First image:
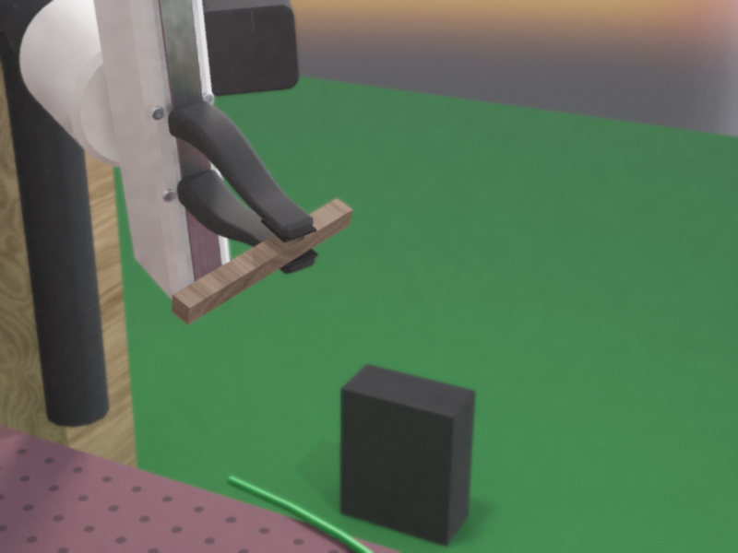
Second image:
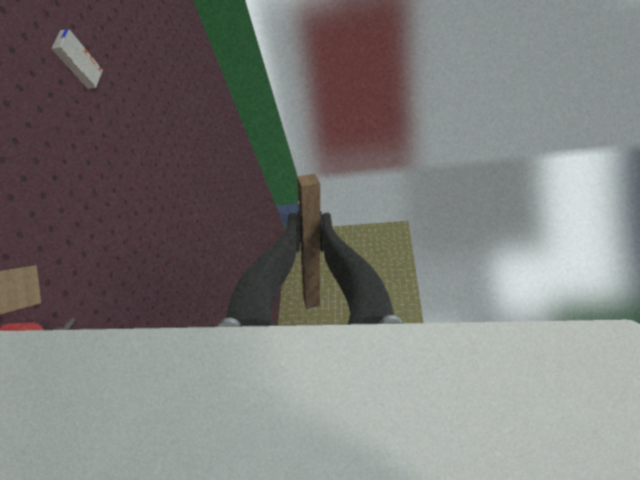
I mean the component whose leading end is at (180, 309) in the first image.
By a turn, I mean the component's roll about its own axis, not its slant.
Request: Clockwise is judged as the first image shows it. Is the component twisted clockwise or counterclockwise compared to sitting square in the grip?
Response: Clockwise
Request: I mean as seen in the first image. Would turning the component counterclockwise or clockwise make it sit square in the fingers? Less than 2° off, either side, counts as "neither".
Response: Counterclockwise
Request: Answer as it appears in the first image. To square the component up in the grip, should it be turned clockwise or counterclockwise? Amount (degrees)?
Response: 15° counterclockwise
